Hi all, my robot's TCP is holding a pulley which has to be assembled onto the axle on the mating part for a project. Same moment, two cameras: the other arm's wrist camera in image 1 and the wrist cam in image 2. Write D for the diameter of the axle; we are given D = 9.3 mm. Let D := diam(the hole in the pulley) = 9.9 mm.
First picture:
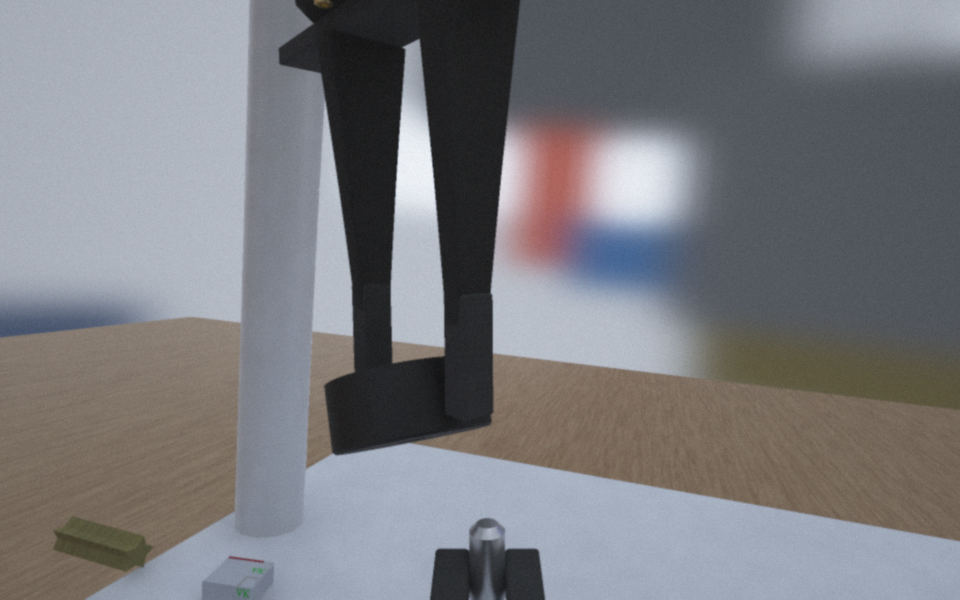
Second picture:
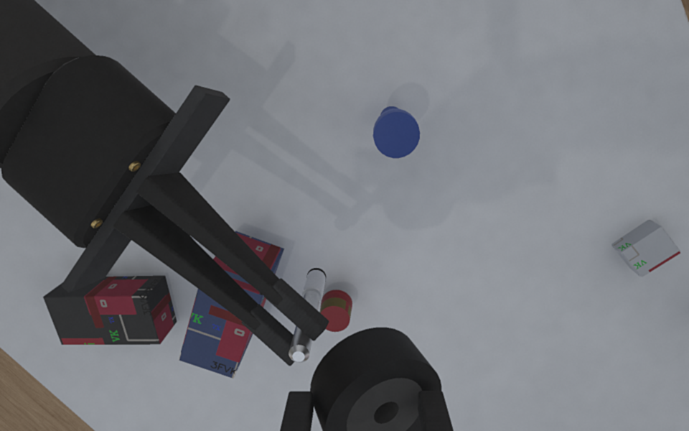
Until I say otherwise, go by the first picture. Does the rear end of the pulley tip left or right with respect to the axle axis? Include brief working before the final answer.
Leading end at (414, 440)
10 mm back along its center line: (408, 405)
If it were straight, that would be at (413, 406)
The difference has a component of 5.6 px left
At about 3.46 px/mm, that's 5.6 / 3.46 = 1.6 mm
Its rear end leans asin(1.6 / 10) = 9° that way, so its leading end points right
Answer: left

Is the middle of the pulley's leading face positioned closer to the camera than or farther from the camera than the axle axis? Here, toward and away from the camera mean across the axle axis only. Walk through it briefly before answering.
The first picture: leading end at (414, 440), axle at (487, 523)
The second picture: leading end at (365, 374), axle at (298, 356)
Let g be the gap along the axis, d the offset away from the first picture's camera, and s the offset to the right in the first picture
s ≈ -19.4 mm
In the first picture it looks 22.4 mm out along the axis: 0.89 g + 0.46 d + 0.03 s = 22.4
In the second picture it looks 27.6 mm across the axis (right is positive): 0.92 d - 0.39 s = 27.6
Solving: g = 14.6 mm, d = 21.8 mm
Answer: farther

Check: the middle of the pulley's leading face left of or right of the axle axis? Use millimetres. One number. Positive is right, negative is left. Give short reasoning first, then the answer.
Leading end at (414, 440), axle at (487, 523)
Gap along the axis ≈ 14.5 mm
Pushed straight on, it lands at (415, 488)
Its miss has a component of 70.9 px left
Scale that way ≈ 3.66 px/mm
Offset = 70.9 / 3.66 = 19.4 mm
Answer: -19.4

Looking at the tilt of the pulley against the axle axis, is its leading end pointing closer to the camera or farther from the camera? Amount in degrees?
21° closer

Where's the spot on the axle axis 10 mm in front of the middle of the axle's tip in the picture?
(486, 485)

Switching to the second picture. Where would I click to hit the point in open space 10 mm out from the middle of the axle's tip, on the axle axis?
(295, 372)

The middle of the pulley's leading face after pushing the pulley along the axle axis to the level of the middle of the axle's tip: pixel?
(364, 352)
